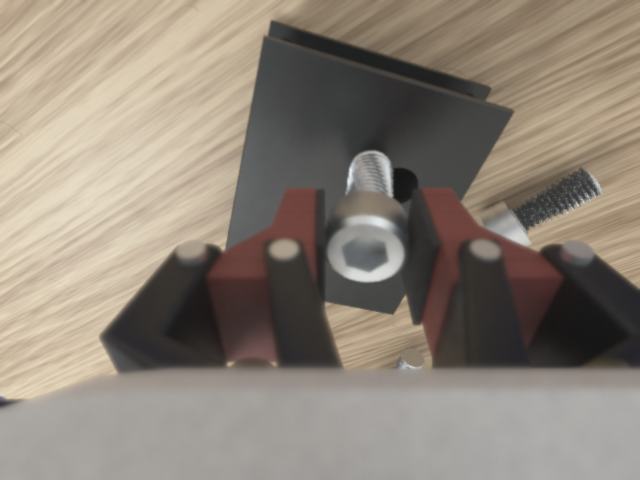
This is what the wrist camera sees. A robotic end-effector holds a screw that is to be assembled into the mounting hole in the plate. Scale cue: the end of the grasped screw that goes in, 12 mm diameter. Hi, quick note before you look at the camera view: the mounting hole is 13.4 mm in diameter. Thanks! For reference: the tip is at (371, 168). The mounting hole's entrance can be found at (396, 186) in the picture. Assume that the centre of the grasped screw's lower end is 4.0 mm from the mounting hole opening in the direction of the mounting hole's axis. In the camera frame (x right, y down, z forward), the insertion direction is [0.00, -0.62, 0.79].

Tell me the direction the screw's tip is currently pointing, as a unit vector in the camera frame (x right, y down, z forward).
[0.14, -0.61, 0.78]
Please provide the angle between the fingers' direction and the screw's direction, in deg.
8
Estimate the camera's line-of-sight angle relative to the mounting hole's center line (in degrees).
33
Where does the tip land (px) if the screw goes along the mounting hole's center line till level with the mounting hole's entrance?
(369, 161)
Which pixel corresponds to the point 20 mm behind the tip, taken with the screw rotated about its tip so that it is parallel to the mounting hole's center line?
(379, 208)
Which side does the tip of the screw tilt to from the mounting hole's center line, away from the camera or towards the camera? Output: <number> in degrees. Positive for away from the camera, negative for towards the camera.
+3
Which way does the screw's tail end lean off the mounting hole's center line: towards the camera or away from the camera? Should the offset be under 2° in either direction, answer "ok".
Towards
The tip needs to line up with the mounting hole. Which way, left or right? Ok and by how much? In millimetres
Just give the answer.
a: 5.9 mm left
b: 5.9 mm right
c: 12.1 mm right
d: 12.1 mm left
b
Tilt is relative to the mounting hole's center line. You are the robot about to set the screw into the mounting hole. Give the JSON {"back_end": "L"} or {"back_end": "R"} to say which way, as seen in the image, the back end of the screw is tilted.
{"back_end": "L"}
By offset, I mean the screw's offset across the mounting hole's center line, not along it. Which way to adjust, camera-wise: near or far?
Far.
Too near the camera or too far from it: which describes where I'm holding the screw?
Too near the camera.
